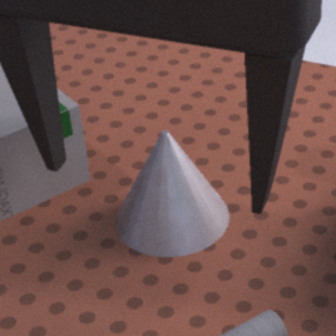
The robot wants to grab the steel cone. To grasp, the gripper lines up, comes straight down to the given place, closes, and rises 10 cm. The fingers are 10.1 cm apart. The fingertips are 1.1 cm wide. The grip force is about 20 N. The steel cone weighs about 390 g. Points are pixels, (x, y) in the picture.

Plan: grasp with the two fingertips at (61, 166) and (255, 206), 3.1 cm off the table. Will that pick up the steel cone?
No.
